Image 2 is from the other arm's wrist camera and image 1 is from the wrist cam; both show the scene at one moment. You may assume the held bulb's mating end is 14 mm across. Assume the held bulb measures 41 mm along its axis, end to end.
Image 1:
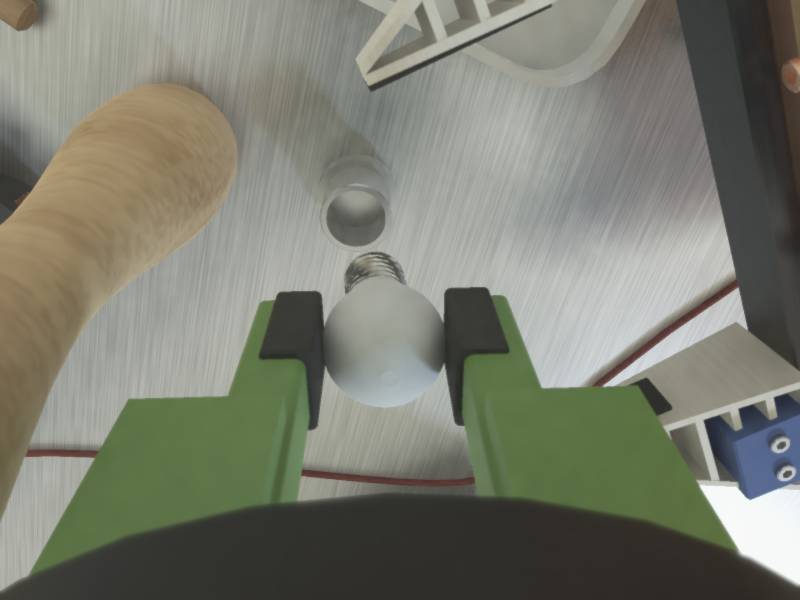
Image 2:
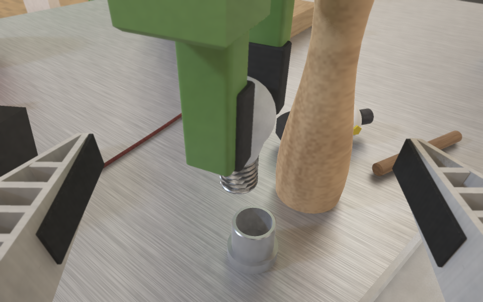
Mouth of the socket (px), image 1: [355, 219]
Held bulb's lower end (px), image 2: [239, 181]
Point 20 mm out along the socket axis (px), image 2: [256, 185]
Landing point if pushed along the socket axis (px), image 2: [238, 225]

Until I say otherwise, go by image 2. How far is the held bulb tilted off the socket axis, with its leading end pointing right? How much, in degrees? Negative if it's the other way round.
2
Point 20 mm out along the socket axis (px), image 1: [353, 250]

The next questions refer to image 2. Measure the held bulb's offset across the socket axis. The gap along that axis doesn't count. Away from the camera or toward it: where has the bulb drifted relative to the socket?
Toward it
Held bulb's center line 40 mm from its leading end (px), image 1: [389, 376]
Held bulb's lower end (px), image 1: [374, 277]
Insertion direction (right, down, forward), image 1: [-0.03, -0.46, 0.89]
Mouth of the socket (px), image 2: [254, 221]
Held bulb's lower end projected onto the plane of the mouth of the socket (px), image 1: [374, 237]
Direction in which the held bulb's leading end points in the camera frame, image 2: [0.01, 0.75, 0.66]
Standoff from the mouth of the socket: 24.2 mm
